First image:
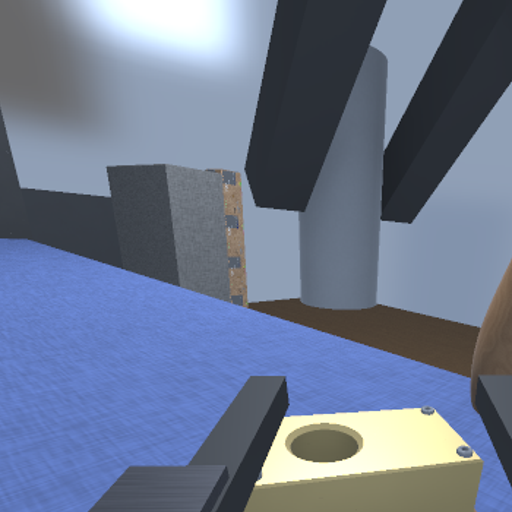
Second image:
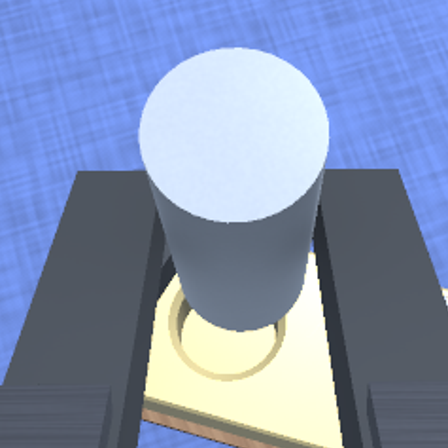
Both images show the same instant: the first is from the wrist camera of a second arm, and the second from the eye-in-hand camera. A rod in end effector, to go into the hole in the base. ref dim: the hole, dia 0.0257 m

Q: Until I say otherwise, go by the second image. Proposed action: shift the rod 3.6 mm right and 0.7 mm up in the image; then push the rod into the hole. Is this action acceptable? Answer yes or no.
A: No. That move goes the wrong way. Shift the rod 3.6 mm left and 0.7 mm up in the image. Then push it straight in.
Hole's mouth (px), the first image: [325, 441]
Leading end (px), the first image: [339, 302]
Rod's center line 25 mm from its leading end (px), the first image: [340, 220]
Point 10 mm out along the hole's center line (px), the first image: [325, 417]
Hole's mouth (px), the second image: [227, 321]
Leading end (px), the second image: [242, 269]
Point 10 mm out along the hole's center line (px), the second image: [226, 312]
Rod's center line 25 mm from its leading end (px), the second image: [239, 229]
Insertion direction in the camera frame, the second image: [-0.02, 0.33, 0.95]
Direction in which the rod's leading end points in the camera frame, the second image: [0.00, 0.34, 0.94]
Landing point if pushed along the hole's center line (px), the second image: [241, 324]
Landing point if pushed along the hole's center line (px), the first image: [334, 439]

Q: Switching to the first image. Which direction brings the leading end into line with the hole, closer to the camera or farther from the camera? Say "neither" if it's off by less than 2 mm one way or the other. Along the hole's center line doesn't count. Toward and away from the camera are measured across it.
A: neither

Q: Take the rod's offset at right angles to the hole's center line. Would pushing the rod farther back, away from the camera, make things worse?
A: Yes

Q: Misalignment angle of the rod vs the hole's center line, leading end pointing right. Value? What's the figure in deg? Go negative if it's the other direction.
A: 1
